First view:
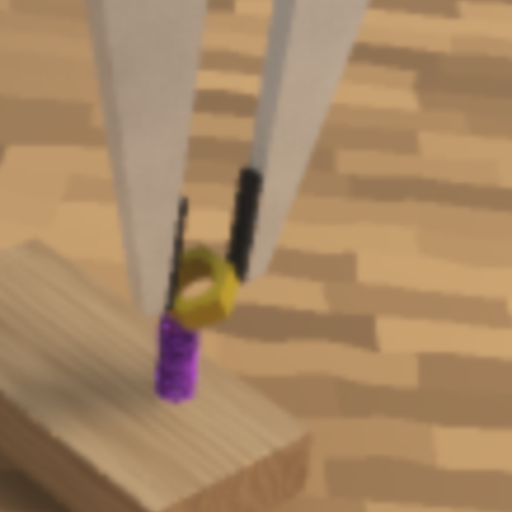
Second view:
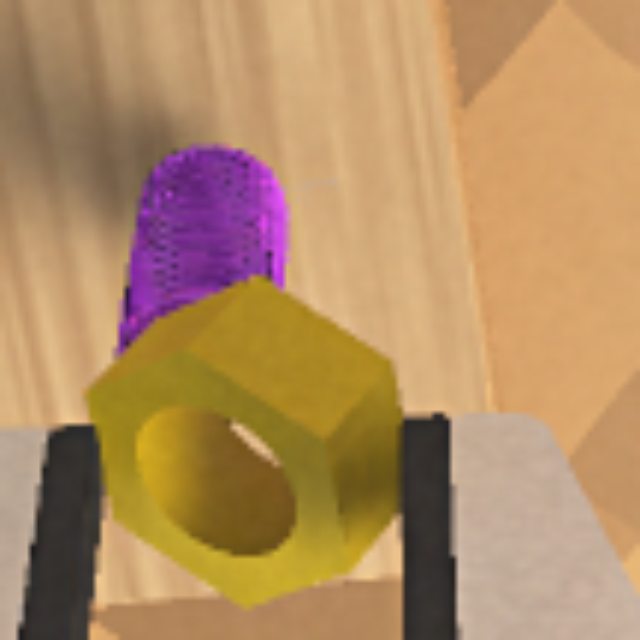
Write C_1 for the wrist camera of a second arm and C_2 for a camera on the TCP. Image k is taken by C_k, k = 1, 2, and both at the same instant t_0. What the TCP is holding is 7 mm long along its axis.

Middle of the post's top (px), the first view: (180, 319)
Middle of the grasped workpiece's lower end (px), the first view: (201, 298)
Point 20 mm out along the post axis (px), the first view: (187, 225)
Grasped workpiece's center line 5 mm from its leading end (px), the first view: (194, 283)
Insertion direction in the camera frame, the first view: [-0.10, 0.78, 0.62]
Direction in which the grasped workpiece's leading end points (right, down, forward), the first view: [0.22, 0.47, 0.85]
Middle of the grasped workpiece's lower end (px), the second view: (288, 401)
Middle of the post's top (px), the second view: (197, 363)
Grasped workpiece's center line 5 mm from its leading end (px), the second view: (235, 460)
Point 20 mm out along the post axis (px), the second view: (174, 594)
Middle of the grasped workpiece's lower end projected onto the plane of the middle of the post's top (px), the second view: (290, 366)
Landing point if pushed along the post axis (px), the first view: (200, 313)

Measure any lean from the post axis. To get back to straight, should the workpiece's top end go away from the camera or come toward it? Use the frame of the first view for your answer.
Away

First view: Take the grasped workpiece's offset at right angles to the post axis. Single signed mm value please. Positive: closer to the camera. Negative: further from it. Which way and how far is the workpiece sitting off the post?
-2.5

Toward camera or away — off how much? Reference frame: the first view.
2.5 mm away from the camera.

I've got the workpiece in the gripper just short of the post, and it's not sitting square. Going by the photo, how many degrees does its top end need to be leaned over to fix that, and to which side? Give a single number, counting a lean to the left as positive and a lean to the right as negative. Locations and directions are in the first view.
-18°

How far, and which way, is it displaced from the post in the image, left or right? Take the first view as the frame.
3.7 mm right

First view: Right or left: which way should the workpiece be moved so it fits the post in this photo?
left
